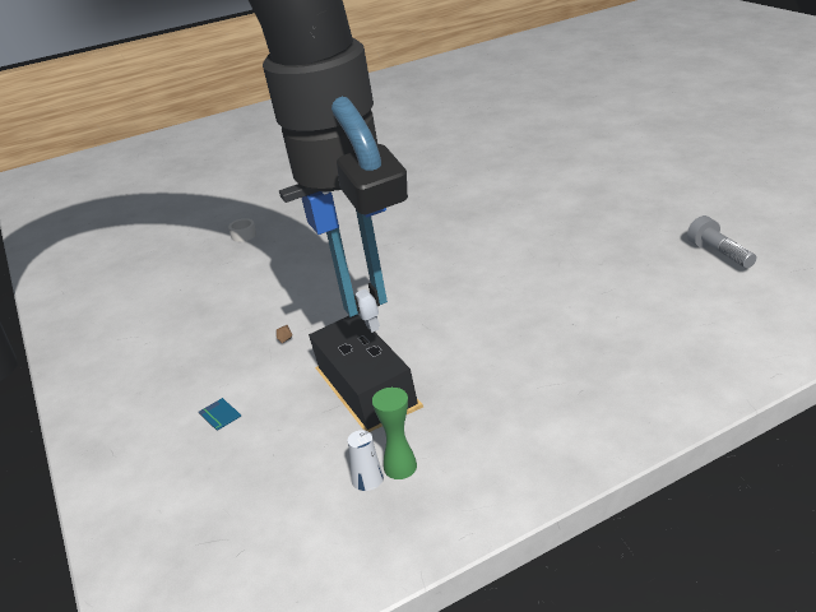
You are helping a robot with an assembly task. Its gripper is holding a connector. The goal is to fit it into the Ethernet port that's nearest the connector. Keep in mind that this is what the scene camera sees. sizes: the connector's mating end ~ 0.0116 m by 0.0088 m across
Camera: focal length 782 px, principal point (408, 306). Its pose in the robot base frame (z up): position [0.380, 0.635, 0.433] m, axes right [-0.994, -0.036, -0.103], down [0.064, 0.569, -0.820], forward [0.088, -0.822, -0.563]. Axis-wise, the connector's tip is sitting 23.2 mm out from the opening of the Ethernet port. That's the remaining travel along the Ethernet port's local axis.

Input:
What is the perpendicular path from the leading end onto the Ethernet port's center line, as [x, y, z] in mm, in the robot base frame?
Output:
[3.5, 1.9, -0.3]
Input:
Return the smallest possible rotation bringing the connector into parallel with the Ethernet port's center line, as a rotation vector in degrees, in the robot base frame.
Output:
[1, -2, 0]
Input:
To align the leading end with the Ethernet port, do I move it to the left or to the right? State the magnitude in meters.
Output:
left, 0.0038 m
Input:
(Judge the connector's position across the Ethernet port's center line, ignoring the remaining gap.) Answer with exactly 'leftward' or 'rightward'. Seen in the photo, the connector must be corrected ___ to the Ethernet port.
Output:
leftward
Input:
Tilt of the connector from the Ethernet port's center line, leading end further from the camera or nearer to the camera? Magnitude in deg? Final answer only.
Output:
further, 1°
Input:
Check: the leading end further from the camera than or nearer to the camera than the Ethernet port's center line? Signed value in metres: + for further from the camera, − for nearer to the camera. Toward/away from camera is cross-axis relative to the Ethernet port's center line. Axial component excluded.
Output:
0.0011
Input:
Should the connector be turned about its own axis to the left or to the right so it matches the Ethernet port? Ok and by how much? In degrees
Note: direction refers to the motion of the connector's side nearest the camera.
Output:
Unclear from this view: somewhere between 6° left and 28° right. I'd look again from closer, or from another side.
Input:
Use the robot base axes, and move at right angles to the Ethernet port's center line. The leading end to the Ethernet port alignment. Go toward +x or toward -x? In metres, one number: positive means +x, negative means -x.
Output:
0.0035
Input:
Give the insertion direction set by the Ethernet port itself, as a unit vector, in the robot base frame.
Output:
[-0.06, -0.04, -1.00]
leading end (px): (372, 327)
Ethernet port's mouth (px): (373, 351)
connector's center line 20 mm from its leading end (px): (367, 308)
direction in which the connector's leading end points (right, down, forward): [0.20, 0.77, 0.60]
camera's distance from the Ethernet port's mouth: 64.9 cm
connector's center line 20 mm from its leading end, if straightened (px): (367, 308)
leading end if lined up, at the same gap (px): (368, 329)
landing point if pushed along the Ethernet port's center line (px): (378, 349)
